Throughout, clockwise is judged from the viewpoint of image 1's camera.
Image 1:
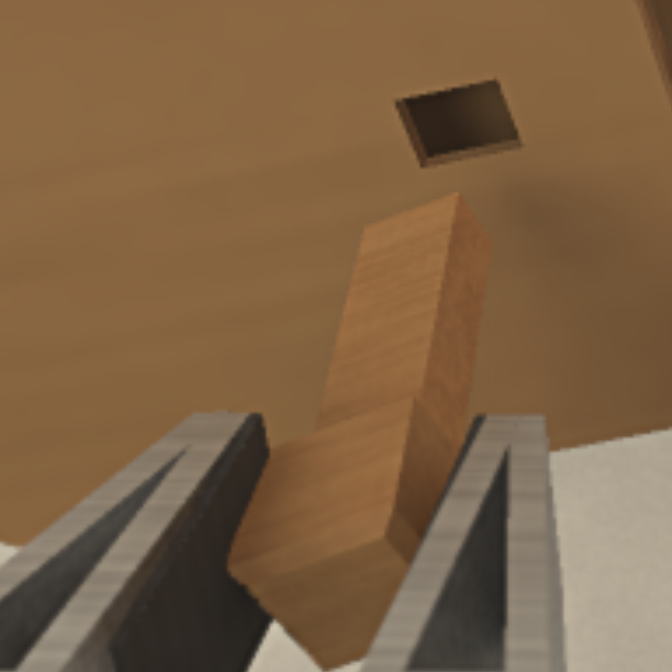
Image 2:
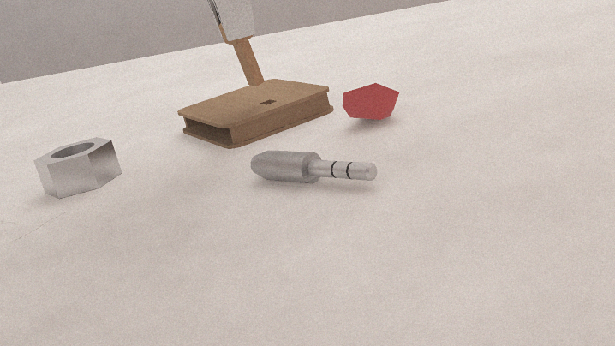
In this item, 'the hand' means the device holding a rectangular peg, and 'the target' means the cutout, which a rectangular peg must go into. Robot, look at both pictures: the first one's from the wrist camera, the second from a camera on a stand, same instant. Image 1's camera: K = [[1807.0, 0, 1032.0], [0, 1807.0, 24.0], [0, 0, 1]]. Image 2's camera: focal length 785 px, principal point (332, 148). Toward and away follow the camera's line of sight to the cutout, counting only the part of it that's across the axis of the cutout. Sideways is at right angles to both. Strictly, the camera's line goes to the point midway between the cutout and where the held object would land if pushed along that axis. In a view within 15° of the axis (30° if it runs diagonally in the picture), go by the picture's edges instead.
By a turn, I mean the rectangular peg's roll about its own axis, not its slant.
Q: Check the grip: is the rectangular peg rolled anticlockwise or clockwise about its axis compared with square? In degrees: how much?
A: anticlockwise, 21 deg
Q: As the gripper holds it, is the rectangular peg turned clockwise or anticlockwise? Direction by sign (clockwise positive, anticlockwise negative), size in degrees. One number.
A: -21
